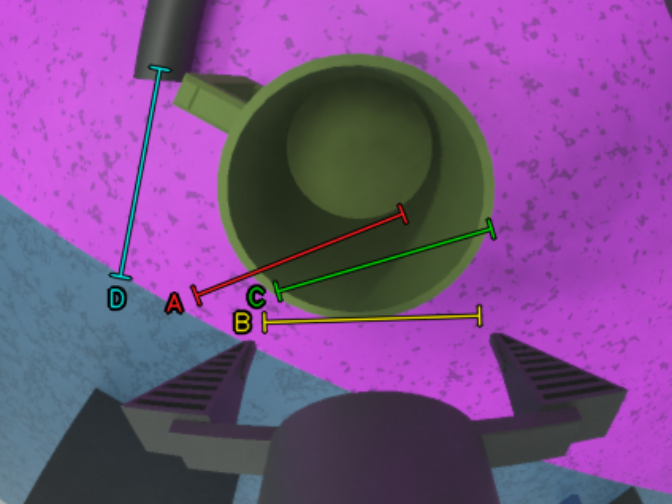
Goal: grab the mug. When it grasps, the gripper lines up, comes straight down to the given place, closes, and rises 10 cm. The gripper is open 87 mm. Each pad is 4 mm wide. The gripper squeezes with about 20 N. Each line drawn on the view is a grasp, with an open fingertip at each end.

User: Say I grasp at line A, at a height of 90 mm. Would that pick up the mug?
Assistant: Yes.
